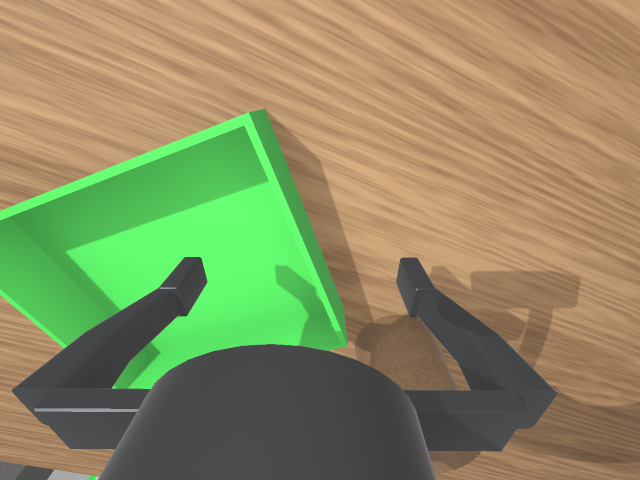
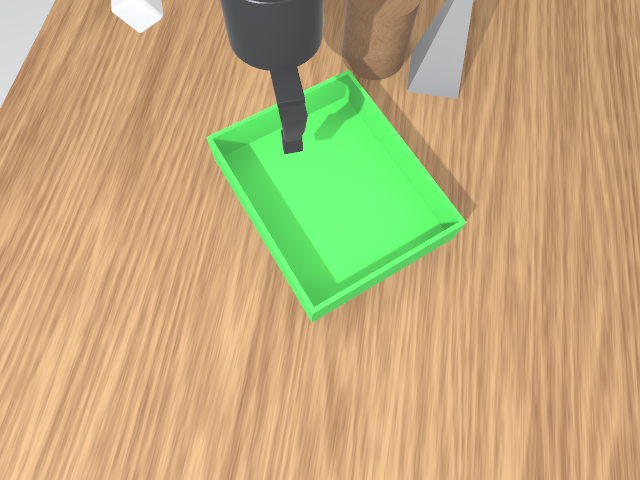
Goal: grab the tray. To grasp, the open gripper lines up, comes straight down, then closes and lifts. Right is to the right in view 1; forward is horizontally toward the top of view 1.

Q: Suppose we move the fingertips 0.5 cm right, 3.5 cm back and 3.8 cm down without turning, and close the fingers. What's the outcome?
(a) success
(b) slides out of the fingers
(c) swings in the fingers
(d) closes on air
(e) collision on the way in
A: a

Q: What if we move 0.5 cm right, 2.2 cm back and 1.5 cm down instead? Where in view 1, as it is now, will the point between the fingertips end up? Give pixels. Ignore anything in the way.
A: (311, 285)

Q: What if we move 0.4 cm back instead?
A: (301, 276)
